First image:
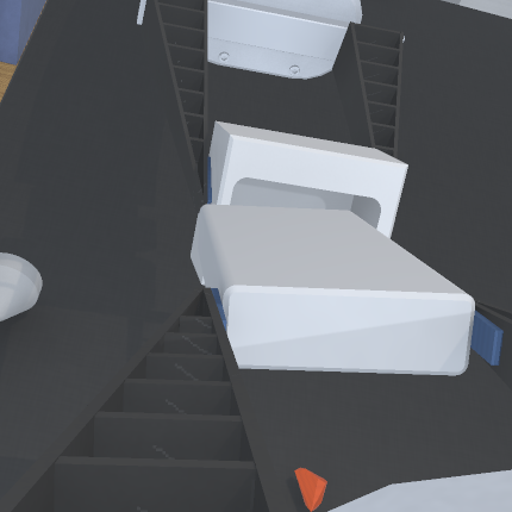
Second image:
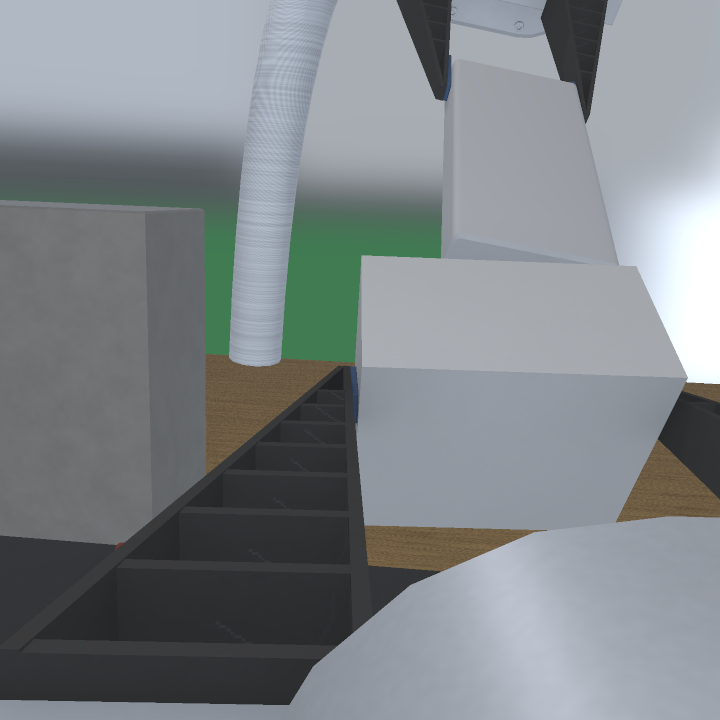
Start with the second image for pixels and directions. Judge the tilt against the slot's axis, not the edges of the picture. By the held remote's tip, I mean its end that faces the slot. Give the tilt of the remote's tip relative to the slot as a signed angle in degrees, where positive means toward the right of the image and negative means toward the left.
-6.0°
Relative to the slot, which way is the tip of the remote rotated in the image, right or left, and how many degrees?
Left, 6.0 degrees
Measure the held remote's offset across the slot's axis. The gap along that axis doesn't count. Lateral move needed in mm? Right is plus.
-14.1 mm
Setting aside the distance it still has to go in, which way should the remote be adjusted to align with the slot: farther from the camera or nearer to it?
Nearer
